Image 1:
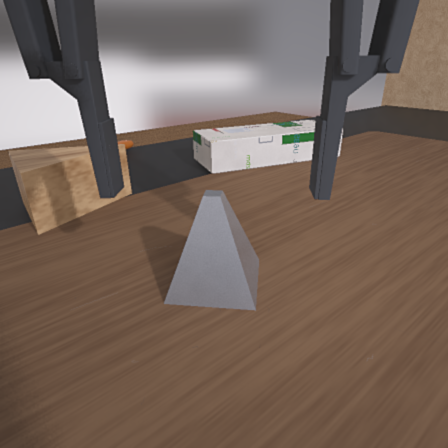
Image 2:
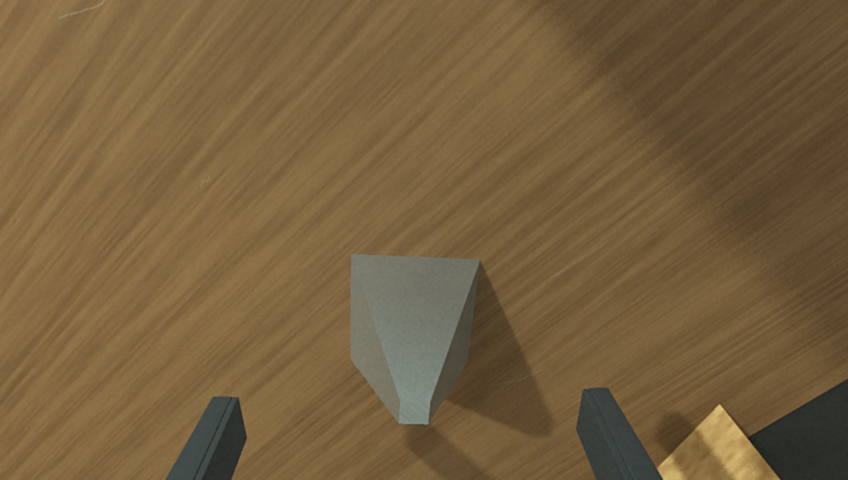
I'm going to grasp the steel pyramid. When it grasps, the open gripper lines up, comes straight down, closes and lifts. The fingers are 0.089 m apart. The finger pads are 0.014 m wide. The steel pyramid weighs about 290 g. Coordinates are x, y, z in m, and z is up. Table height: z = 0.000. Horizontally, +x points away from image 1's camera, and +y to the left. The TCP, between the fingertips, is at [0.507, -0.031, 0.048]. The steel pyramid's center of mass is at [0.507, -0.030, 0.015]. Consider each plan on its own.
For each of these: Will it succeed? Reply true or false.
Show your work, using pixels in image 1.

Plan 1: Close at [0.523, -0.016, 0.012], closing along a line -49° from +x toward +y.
Open fingertips: [114, 276] and [247, 220]
Their height above the table: 0.012 m
Way in: clear.
The fingers overlap it by 0.019 m from their tips.
They meet a corner or a slope.
That's too steep for friction to hold.
Answer: false

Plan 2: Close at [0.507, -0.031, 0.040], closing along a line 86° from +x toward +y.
Open fingertips: [121, 208] and [309, 210]
Their height above the table: 0.040 m
Way in: clear.
The fingers overlap it by 0.008 m from their tips.
Width at the pads: 0.013 m
Once gripped, the pads press on it about 20° from head-on.
Weight: about 290 g
Center of mass: [215, 256], 0.000 m horizontally from the middle of where it's gripped
The pads can hold that.
Answer: true

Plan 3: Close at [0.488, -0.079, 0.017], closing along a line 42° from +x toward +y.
Open fingertips: [250, 238] and [425, 322]
Their height above the table: 0.017 m
Way in: a finger hits the steel pyramid at [240, 224].
Answer: false
